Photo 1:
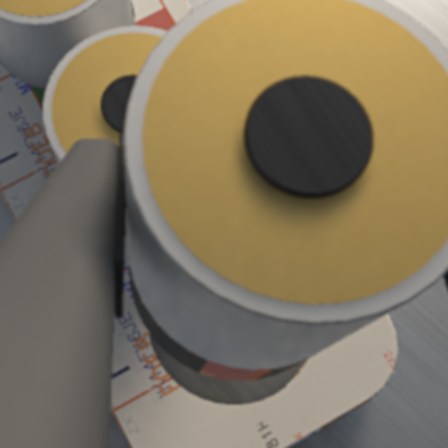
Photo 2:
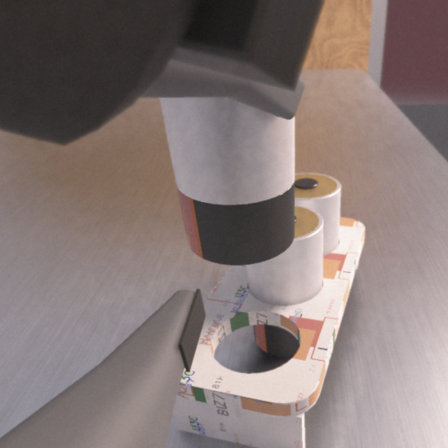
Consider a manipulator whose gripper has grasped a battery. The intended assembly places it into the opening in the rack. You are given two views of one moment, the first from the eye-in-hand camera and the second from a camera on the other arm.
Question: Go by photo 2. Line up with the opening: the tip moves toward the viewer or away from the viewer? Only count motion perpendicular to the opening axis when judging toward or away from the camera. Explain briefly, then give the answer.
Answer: Tip at x=241, y=235, opening at x=256, y=339
Gap along the axis ≈ 43.5 mm
Pushed straight in, it lands at x=254, y=337
Its miss has a component of 2.0 px away from the viewer
Scale that way ≈ 1.81 px/mm
Offset = 2.0 / 1.81 = 1.1 mm
Answer: toward

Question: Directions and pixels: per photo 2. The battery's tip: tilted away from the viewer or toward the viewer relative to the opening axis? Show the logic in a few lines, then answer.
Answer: Tip at x=241, y=235
30 mm back along its center line: x=232, y=138
If it were straight, that would be at x=230, y=137
The difference has a component of 1.6 px toward the viewer
At about 1.08 px/mm, that's 1.6 / 1.08 = 1.5 mm
Its rear end leans asin(1.5 / 30) = 3° that way, so its tip points away from the viewer
Answer: away

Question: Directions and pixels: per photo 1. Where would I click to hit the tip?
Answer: x=235, y=271

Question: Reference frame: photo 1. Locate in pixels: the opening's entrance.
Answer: x=231, y=317

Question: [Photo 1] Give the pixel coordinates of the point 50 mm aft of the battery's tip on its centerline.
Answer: x=287, y=174

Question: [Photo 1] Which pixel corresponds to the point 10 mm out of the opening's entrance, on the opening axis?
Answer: x=233, y=308

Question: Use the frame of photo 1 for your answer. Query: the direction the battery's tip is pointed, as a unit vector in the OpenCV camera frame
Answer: [0.01, 0.33, 0.94]

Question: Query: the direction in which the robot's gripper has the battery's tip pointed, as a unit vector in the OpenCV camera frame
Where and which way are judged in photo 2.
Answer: [-0.01, 0.77, 0.63]

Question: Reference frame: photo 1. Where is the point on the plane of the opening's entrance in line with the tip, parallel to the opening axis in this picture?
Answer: x=224, y=316
